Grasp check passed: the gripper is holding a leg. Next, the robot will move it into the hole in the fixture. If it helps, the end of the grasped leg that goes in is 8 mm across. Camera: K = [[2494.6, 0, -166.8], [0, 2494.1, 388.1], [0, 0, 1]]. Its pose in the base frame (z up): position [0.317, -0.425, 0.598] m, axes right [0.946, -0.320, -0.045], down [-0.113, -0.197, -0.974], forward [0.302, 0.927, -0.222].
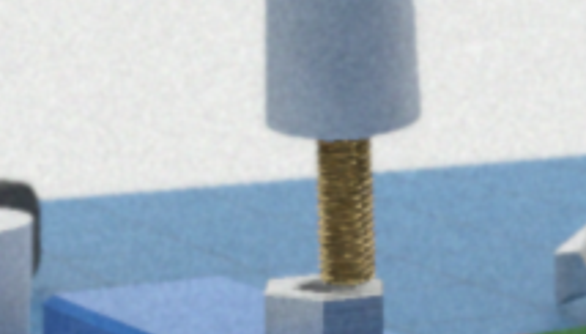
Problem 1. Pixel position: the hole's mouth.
[324, 285]
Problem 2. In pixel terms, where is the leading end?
[347, 277]
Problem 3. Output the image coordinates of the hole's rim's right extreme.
[356, 285]
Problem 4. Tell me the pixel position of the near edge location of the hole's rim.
[323, 291]
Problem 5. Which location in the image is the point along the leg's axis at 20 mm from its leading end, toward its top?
[343, 139]
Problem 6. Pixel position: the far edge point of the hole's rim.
[324, 279]
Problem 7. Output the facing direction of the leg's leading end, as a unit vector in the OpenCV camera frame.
[0.11, 0.92, 0.37]
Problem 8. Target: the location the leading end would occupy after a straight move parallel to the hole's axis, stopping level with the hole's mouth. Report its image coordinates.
[347, 284]
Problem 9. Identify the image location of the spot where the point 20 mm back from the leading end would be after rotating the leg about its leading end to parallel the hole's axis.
[347, 134]
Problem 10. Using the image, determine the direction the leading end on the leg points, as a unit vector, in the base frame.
[0.11, 0.13, -0.99]
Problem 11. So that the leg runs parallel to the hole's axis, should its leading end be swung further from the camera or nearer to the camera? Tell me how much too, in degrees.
nearer, 9°
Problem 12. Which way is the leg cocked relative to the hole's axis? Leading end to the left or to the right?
right
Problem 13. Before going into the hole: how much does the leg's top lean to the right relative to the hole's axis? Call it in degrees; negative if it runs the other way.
-2
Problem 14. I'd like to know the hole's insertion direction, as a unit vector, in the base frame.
[0.00, 0.00, -1.00]
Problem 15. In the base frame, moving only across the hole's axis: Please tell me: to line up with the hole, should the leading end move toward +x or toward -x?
-x
